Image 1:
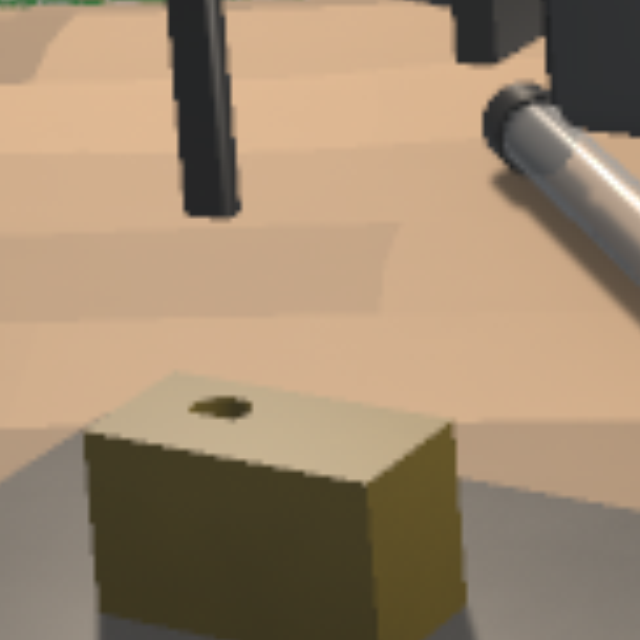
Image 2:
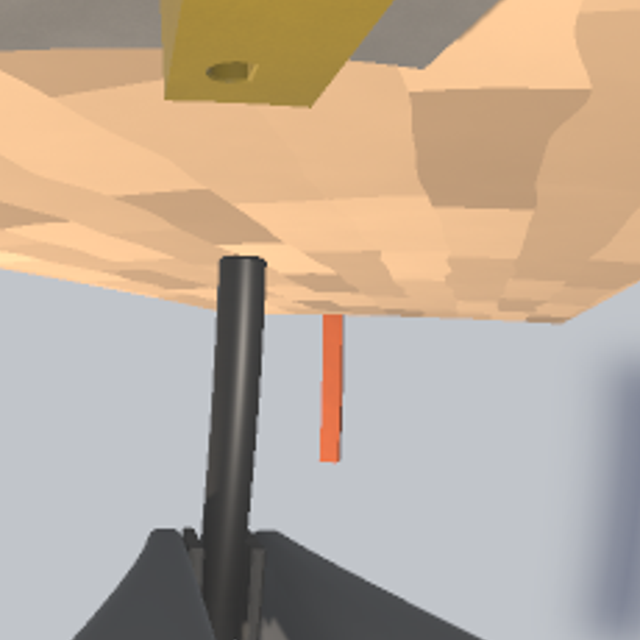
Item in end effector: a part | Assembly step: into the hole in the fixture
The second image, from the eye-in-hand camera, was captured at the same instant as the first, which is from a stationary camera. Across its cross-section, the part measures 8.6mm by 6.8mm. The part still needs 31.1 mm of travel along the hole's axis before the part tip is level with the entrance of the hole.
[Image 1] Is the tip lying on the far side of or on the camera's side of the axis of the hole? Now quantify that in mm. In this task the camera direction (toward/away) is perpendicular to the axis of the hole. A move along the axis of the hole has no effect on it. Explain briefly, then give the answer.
Image 1: tip at (212,214), hole at (221,409)
Image 2: tip at (246,258), hole at (236,73)
Let g be the gap along the axis, d the offset away from image 1's camera, and s the offset to the right in image 1
s ≈ 1.1 mm
In image 1 it looks 28.6 mm out along the axis: 0.93 g + 0.36 d = 28.6
In image 2 it looks 0.6 mm across the axis (right is positive): -0.92 d - 0.39 s = 0.6
Solving: g = 31.2 mm, d = -1.1 mm
Answer: camera's side, 1.1 mm
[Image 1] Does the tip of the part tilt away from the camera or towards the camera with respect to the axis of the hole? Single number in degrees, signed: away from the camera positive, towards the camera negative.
-3
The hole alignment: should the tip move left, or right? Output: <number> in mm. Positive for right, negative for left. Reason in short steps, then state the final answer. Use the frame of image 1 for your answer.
Tip at (212,214), hole at (221,409)
Gap along the axis ≈ 31.1 mm
Pushed straight in, it lands at (228,411)
Its miss has a component of 7.4 px right
Scale that way ≈ 6.56 px/mm
Offset = 7.4 / 6.56 = 1.1 mm
Answer: -1.1
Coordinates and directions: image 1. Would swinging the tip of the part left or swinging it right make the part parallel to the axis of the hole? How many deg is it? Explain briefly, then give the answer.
Tip at (212,214)
30 mm back along its center line: (196,19)
If it were straight, that would be at (197,22)
The difference has a component of 0.7 px left
At about 6.64 px/mm, that's 0.7 / 6.64 = 0.1 mm
Its rear end leans asin(0.1 / 30) = 0° that way
Answer: 0°
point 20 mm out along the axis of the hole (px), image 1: (210,283)
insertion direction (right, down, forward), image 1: [0.10, 0.99, 0.13]
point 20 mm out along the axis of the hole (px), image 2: (241,190)
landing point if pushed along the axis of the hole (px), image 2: (239,69)
